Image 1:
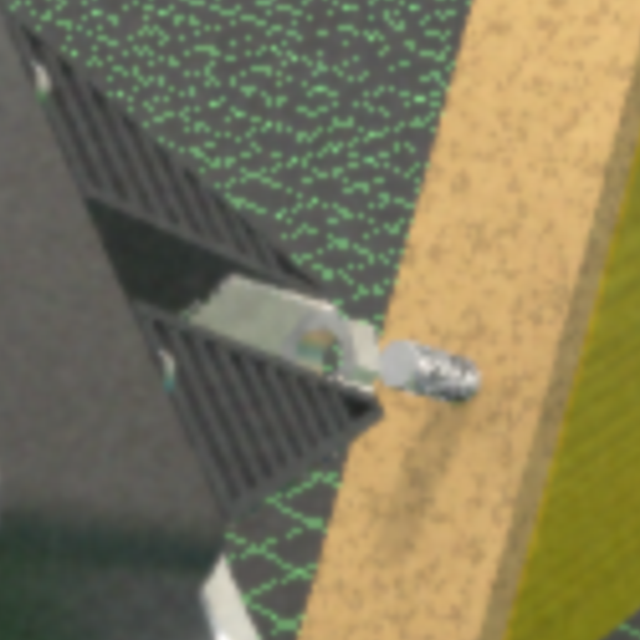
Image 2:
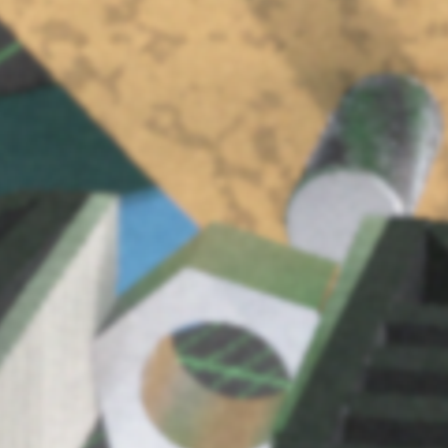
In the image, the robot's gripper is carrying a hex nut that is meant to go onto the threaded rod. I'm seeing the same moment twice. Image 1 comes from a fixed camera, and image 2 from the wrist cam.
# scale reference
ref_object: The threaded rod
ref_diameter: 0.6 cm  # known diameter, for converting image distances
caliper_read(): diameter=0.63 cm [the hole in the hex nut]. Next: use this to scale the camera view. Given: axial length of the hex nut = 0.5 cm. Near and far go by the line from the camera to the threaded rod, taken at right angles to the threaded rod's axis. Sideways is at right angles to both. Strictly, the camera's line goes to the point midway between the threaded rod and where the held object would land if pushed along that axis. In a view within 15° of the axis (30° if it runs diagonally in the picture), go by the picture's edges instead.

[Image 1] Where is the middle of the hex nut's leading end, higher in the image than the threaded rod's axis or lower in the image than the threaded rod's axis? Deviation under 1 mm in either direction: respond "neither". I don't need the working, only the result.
lower

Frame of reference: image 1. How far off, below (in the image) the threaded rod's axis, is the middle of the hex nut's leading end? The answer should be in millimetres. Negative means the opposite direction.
1.5

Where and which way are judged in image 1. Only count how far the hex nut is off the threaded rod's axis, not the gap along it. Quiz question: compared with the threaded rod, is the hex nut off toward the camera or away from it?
Toward it
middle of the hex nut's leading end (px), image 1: [344, 362]
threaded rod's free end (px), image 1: [397, 363]
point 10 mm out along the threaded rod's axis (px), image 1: [347, 350]
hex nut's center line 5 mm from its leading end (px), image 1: [318, 356]
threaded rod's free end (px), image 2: [343, 224]
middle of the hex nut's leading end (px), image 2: [243, 334]
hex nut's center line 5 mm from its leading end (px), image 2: [216, 389]
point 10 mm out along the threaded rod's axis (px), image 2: [302, 317]
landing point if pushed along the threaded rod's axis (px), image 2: [299, 220]
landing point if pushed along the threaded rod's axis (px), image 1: [404, 378]
